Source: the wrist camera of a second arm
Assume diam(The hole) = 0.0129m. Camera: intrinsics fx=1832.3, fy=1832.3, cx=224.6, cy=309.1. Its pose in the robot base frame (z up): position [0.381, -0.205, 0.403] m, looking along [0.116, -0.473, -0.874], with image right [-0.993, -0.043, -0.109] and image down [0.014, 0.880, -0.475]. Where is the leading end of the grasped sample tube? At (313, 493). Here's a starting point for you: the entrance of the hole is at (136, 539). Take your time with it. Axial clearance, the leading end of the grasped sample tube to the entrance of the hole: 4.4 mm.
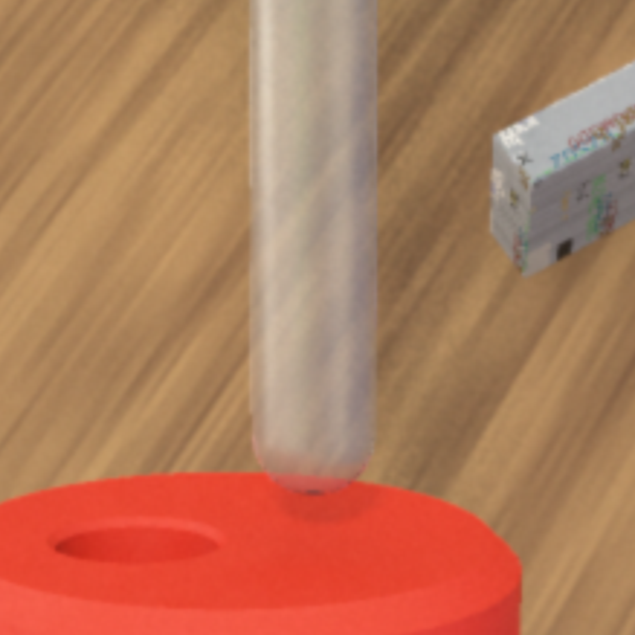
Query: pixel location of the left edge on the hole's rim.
(54, 539)
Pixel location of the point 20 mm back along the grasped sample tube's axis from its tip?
(313, 233)
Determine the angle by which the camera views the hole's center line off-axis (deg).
75.2
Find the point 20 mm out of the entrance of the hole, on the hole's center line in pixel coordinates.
(135, 286)
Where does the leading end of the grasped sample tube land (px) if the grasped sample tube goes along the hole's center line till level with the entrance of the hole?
(313, 548)
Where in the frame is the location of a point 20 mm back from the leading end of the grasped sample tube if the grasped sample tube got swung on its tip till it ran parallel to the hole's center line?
(315, 233)
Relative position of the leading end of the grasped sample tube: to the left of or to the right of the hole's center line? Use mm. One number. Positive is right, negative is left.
13.8
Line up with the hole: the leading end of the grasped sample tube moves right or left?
left
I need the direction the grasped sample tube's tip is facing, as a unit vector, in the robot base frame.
[0.02, 0.81, -0.58]
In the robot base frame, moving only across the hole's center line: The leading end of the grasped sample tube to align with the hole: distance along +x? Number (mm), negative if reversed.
14.0
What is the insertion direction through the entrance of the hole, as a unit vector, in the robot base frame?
[0.03, 0.81, -0.59]
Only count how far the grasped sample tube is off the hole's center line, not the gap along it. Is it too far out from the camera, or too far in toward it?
Too far in toward the camera, 2.8 mm.
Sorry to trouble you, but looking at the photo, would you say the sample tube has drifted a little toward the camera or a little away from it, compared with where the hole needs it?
toward
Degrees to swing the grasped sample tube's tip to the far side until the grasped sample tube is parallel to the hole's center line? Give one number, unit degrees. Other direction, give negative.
0.3
